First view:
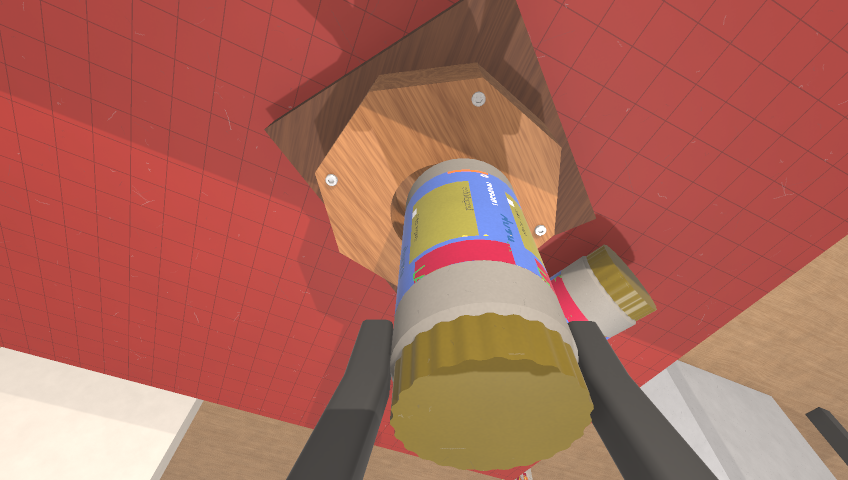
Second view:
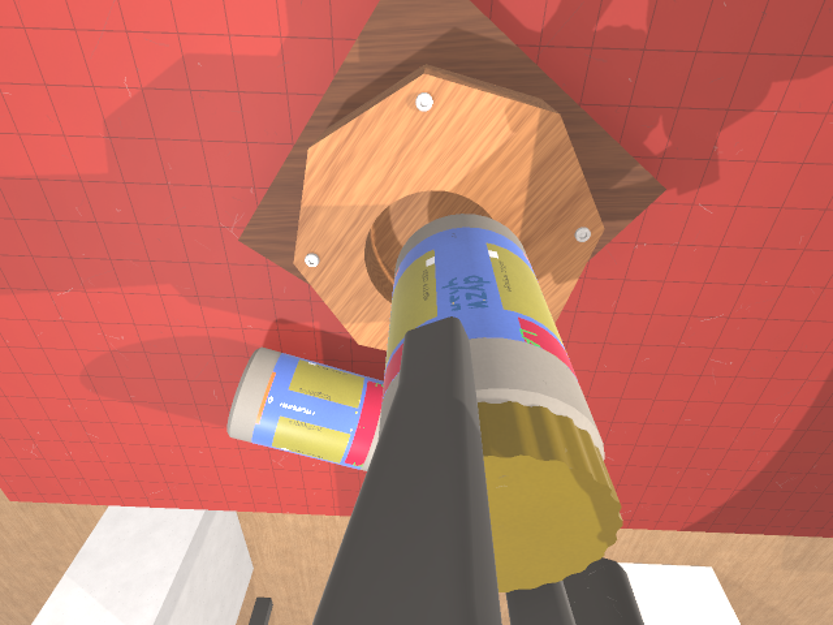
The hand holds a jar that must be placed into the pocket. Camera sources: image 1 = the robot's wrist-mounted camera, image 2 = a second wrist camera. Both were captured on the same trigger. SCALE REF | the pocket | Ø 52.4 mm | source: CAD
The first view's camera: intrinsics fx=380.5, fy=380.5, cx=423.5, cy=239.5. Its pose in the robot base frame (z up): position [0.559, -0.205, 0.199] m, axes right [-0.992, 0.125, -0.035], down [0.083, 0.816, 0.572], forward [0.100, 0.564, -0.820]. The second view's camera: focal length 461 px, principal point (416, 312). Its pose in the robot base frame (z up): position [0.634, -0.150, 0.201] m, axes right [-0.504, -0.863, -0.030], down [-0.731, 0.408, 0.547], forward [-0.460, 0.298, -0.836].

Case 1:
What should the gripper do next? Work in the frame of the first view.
Shift the jar 6.8 mm left and 7.6 mm farther from the camera. Then guide it straight in.
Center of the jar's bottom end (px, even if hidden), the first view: (460, 207)
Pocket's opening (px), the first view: (445, 215)
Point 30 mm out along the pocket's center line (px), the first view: (446, 253)
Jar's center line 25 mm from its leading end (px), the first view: (464, 239)
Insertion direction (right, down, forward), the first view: [0.04, -0.57, 0.82]
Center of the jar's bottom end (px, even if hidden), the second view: (460, 273)
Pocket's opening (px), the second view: (433, 258)
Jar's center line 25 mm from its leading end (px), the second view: (466, 312)
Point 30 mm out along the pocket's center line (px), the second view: (433, 300)
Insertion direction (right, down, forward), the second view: [0.03, -0.55, 0.84]
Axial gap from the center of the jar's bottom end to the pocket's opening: 7.3 mm
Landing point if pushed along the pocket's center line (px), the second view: (459, 264)
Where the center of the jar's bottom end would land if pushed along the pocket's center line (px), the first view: (459, 199)
